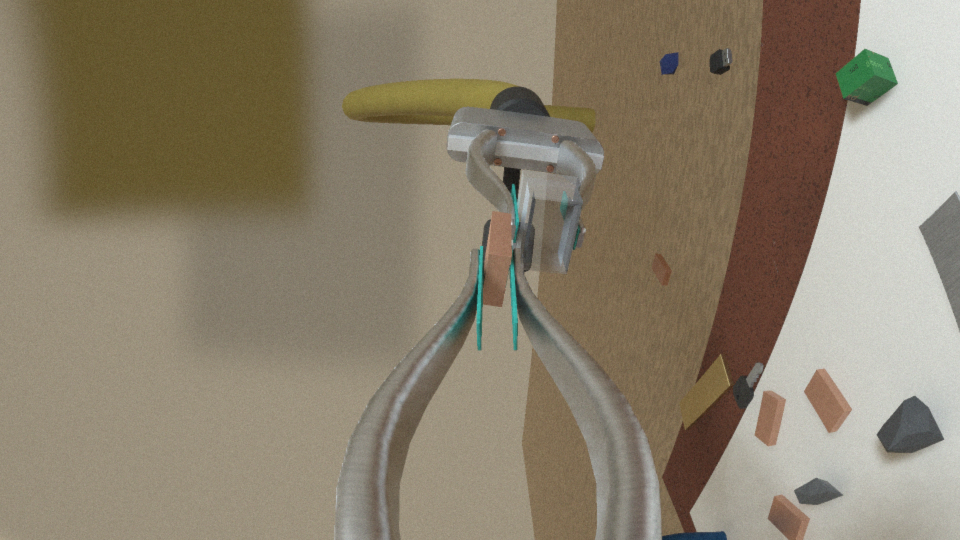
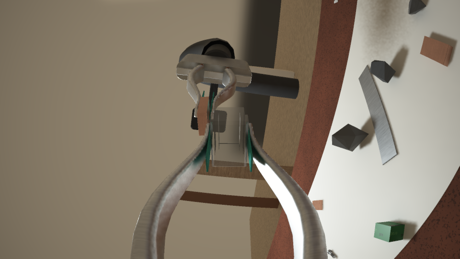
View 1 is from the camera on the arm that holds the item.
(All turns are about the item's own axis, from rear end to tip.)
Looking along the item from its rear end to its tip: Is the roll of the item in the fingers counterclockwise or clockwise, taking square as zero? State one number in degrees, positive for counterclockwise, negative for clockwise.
-9.3

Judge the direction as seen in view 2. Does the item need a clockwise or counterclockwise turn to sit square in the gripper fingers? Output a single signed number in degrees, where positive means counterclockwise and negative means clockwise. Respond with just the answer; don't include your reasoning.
-9.3

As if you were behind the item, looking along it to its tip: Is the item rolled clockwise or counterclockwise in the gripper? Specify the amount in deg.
Clockwise, 9.3 degrees

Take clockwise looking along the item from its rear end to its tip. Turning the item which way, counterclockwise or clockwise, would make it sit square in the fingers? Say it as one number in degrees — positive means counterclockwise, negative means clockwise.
9.3

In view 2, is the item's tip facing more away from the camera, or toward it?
Toward
